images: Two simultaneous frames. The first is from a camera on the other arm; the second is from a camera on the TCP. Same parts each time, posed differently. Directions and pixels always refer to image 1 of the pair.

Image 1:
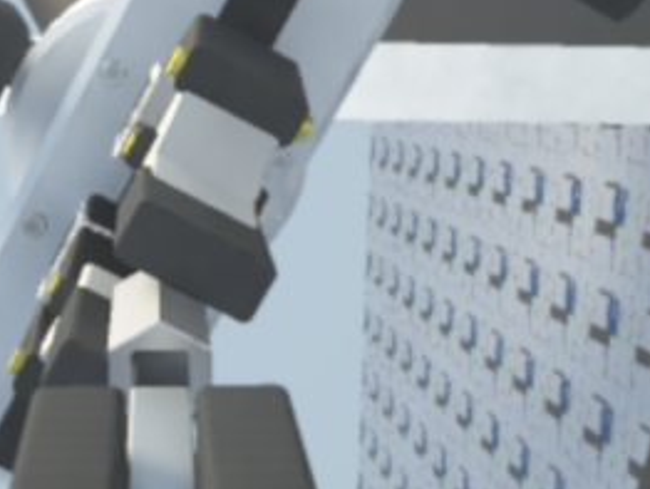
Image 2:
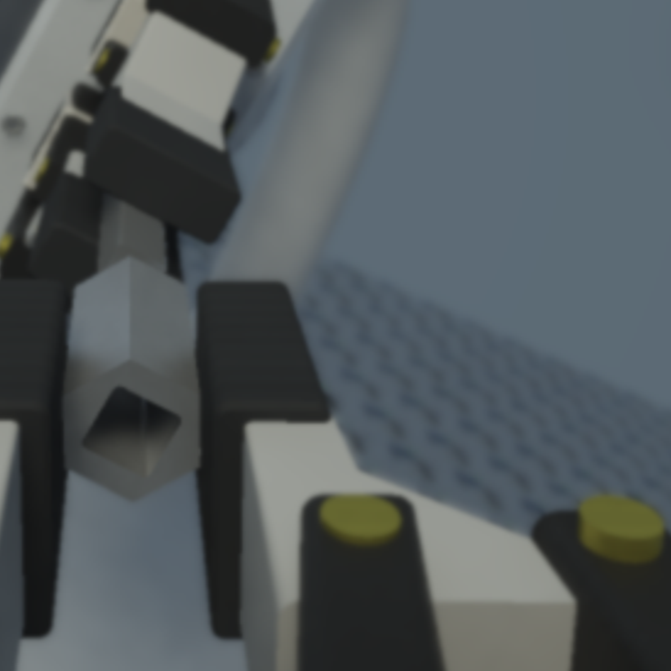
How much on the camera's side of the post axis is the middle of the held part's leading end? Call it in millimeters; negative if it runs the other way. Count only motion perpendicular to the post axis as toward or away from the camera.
0
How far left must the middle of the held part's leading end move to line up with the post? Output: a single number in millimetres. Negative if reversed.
0
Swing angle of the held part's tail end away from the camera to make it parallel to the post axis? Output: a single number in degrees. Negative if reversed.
0
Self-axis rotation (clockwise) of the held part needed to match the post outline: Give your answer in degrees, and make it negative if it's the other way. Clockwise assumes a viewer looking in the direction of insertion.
0
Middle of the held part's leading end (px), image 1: (160, 377)
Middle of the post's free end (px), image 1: (160, 415)

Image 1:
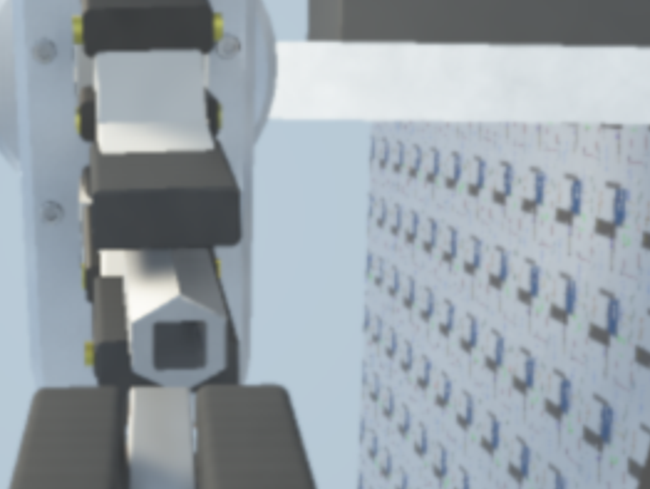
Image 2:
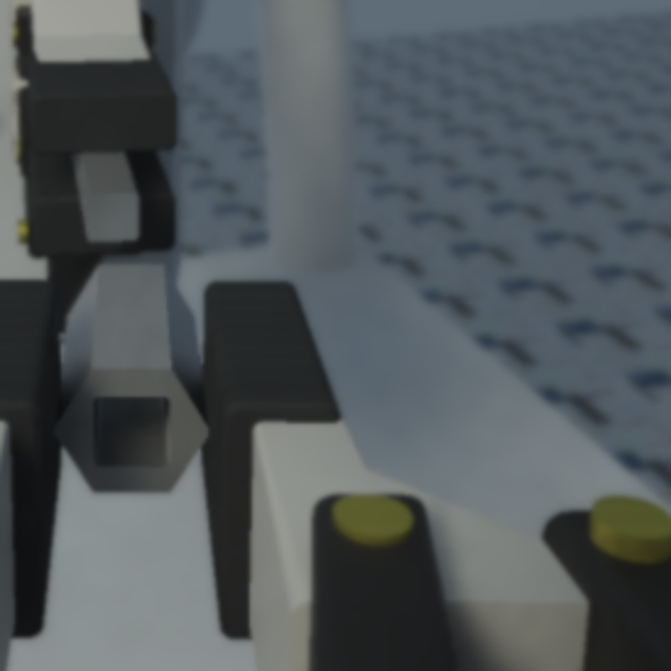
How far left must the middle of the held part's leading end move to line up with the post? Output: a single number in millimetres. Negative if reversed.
+2
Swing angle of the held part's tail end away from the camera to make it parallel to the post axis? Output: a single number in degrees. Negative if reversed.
+6
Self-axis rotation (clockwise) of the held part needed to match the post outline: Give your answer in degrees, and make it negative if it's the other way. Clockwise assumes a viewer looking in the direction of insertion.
0
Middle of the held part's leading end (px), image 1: (179, 345)
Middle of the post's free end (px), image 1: (160, 415)

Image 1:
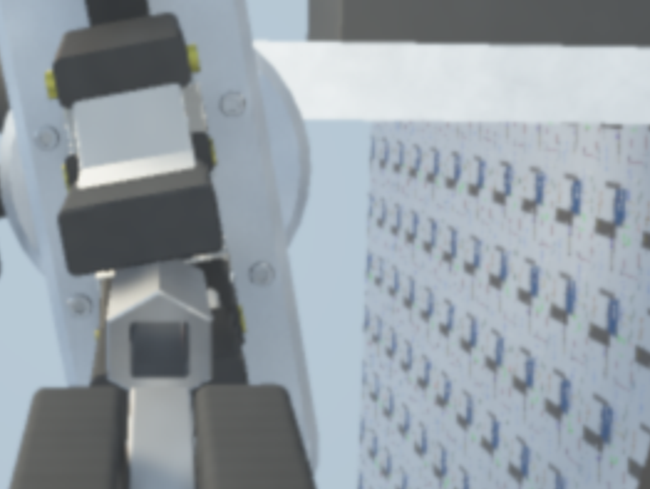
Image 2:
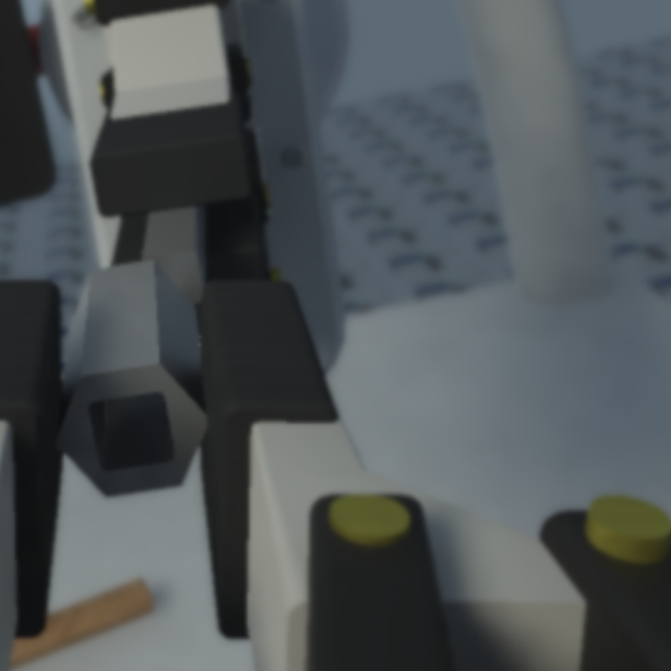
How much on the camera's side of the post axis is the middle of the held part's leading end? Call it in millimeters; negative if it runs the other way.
+4
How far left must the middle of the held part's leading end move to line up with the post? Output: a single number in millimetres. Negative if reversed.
0
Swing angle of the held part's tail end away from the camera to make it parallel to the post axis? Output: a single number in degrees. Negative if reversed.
-4
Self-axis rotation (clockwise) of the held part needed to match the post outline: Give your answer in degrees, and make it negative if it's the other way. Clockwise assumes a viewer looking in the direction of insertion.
+1
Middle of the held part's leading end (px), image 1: (159, 349)
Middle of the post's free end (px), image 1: (160, 415)

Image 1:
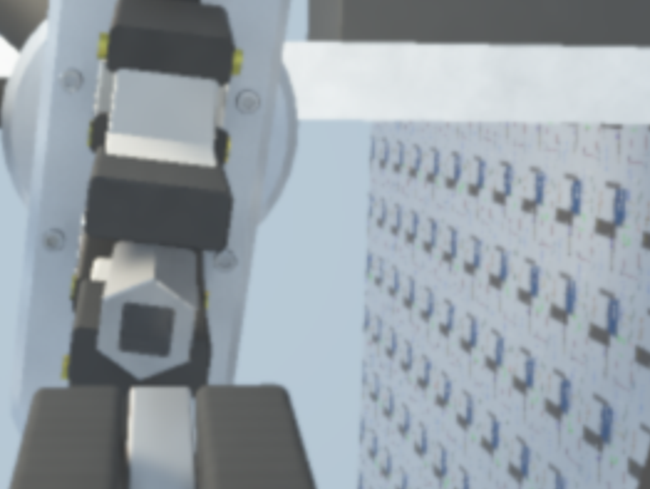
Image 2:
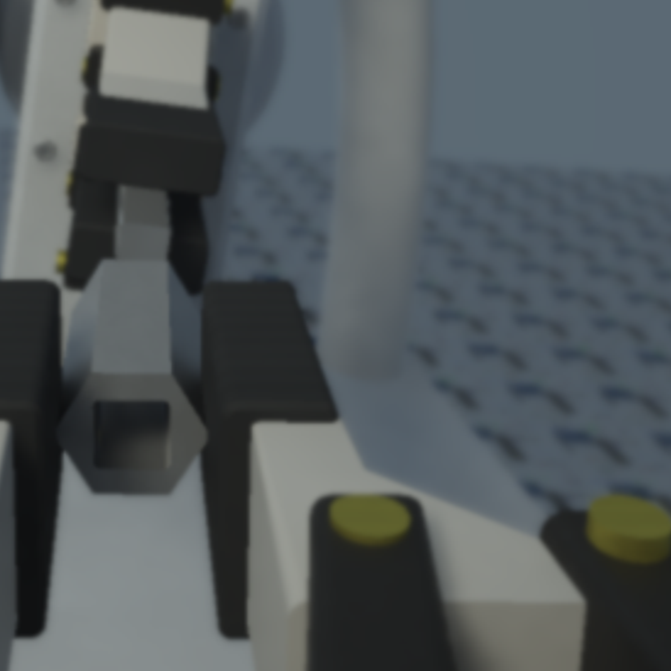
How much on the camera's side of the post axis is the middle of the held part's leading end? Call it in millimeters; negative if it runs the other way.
+1
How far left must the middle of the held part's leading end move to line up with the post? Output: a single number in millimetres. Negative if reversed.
-2
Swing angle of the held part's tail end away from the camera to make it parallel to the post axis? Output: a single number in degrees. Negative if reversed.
+1
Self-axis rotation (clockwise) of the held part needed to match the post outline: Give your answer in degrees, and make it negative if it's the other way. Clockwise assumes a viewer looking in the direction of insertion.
+8
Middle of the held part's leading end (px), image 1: (146, 329)
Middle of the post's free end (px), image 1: (160, 415)

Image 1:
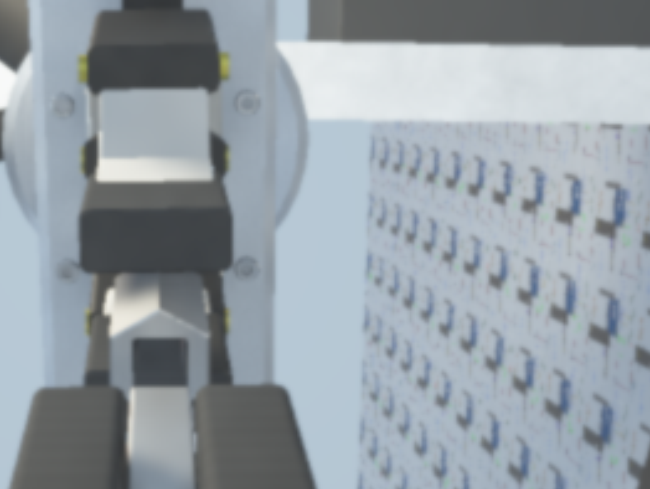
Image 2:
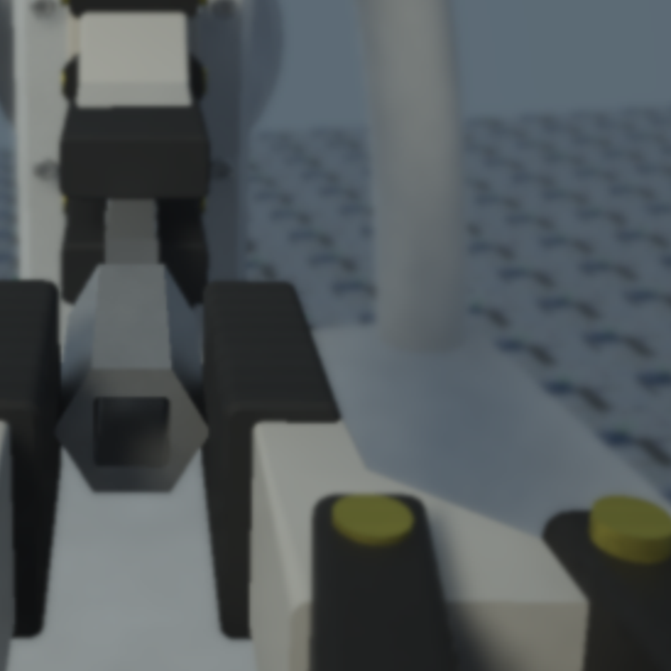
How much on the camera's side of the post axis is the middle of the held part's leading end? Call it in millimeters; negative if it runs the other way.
0
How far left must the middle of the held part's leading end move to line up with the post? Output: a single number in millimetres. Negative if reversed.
0
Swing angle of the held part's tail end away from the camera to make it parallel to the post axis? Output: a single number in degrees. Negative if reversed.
0
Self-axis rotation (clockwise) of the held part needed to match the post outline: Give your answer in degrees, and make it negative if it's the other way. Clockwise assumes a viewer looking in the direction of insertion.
0
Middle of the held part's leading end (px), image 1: (160, 364)
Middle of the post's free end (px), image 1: (160, 415)
